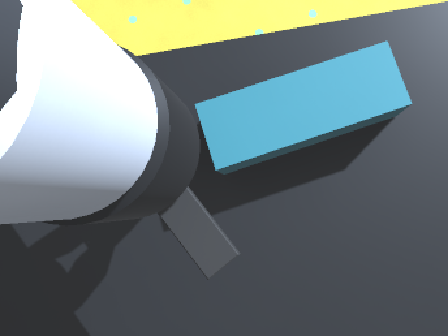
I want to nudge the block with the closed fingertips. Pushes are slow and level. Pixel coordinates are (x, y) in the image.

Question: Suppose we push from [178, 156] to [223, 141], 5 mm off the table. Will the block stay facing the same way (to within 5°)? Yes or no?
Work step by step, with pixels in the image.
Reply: In the image, it goes mostly right.
The center of mass is at [302, 110]. Projected to the push's height, it's at [301, 115].
The push's line passes through the center of mass.
Pushing right, through the center of mass, slides it with almost no turn.
Answer: Yes
